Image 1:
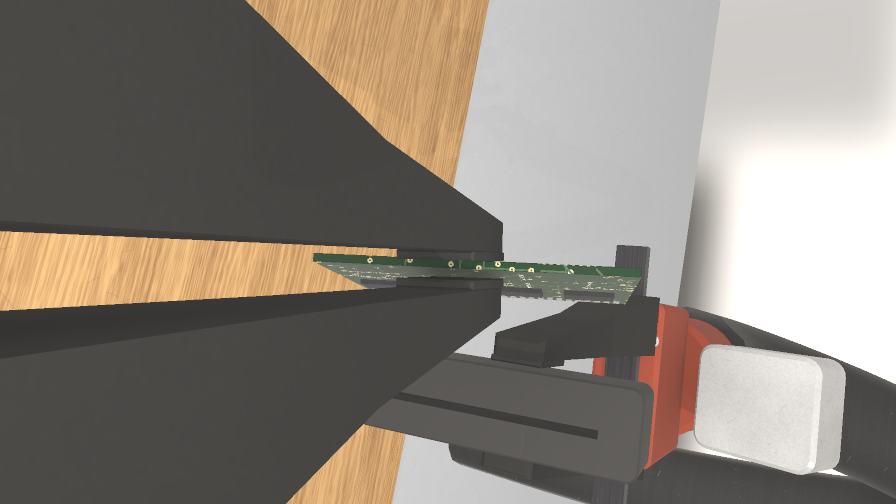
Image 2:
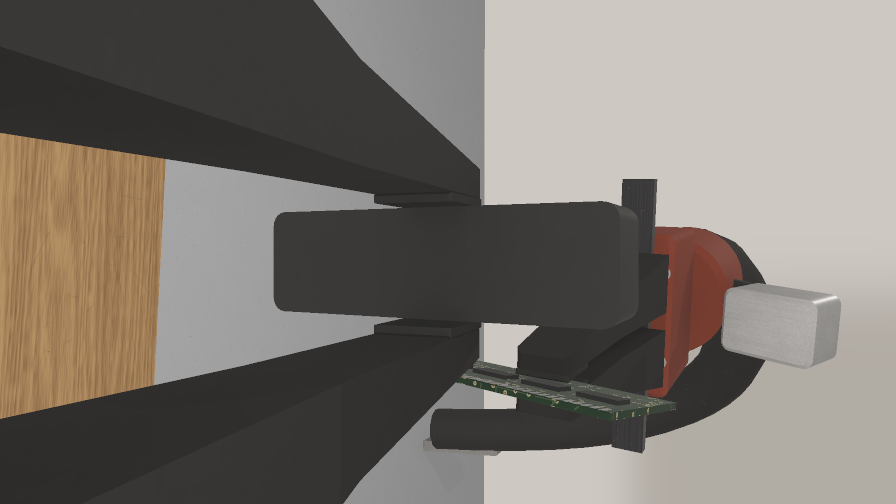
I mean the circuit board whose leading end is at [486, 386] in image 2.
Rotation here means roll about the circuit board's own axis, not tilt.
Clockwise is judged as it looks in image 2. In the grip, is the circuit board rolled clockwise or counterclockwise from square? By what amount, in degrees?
1° counterclockwise

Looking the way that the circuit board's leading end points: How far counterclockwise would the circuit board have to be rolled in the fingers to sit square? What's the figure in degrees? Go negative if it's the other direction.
1

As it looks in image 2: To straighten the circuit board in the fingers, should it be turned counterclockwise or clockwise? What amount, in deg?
1° clockwise
